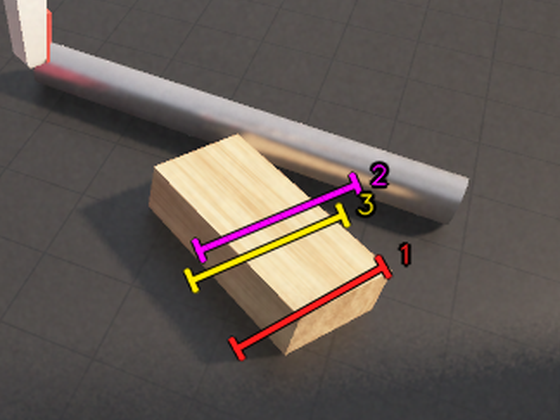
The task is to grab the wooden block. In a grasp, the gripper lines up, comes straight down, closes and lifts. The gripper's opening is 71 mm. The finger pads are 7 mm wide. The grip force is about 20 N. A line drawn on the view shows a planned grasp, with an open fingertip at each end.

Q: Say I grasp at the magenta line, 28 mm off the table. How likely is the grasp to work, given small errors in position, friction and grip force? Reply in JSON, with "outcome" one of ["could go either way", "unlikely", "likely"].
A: {"outcome": "unlikely"}
